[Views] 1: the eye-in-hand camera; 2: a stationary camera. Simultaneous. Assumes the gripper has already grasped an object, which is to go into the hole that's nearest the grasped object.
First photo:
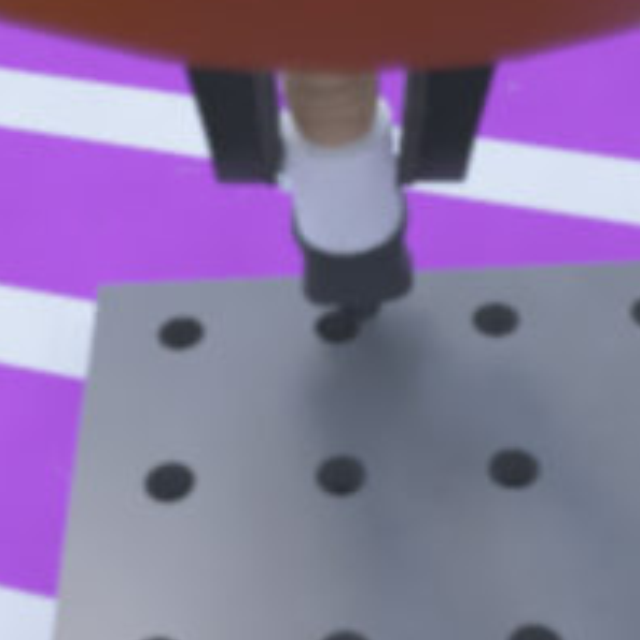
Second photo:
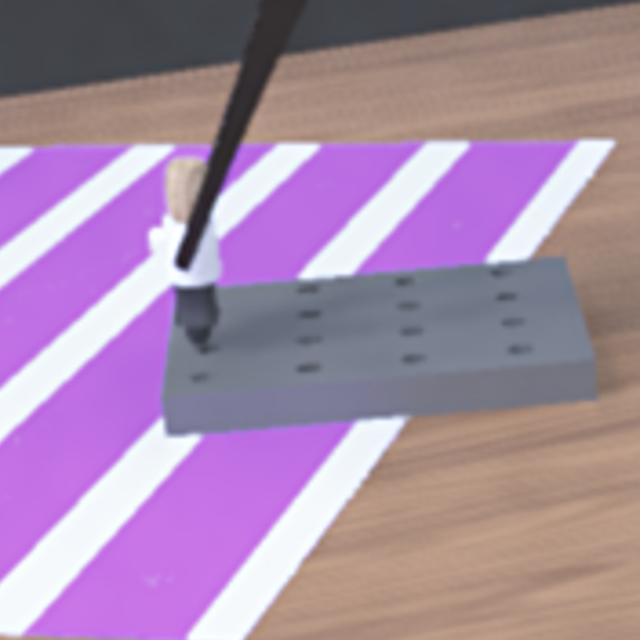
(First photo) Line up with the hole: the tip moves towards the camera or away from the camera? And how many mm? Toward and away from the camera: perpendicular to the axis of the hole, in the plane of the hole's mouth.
towards, 1.8 mm
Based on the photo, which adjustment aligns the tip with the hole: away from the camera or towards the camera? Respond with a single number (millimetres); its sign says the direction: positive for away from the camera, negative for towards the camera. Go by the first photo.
-1.8
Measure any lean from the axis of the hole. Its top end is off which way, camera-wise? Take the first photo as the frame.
Toward the camera.
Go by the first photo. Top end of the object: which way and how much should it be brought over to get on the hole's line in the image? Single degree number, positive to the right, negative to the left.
4°
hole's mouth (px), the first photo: (337, 326)
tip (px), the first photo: (362, 308)
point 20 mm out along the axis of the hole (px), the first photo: (329, 202)
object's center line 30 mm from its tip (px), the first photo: (335, 120)
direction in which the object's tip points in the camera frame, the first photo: [0.11, 0.59, 0.80]
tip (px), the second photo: (198, 341)
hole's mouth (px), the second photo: (206, 349)
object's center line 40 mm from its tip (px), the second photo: (186, 174)
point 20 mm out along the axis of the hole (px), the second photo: (197, 265)
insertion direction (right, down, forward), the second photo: [0.08, 0.91, 0.42]
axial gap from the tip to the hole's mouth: 1.0 mm
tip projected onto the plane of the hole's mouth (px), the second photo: (199, 345)
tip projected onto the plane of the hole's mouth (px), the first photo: (363, 314)
